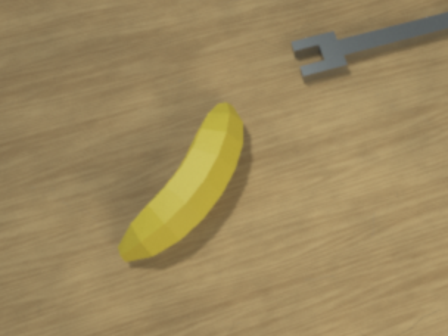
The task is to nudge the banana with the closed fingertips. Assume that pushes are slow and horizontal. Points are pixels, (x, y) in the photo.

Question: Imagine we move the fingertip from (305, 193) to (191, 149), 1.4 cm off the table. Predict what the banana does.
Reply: It slides, and turns counterclockwise by about 35° (seen from above).
